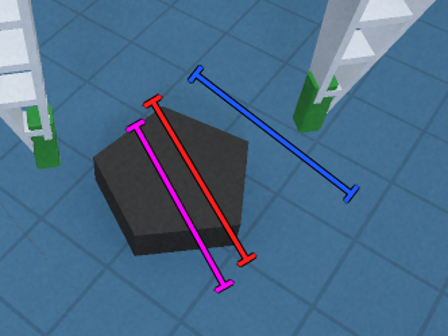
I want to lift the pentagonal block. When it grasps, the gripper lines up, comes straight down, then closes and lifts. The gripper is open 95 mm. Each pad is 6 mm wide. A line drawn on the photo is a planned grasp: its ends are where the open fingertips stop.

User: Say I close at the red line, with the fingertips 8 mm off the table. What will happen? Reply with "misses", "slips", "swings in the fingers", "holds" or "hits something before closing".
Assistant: holds
